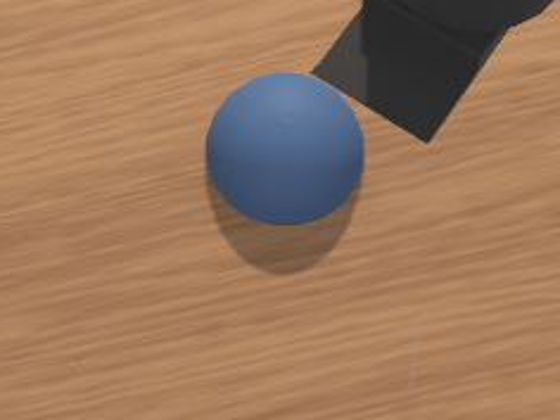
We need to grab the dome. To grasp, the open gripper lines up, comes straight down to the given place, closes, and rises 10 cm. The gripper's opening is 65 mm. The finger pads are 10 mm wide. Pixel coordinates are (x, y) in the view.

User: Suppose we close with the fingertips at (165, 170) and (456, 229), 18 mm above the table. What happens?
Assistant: The fingers miss it, and close on air.
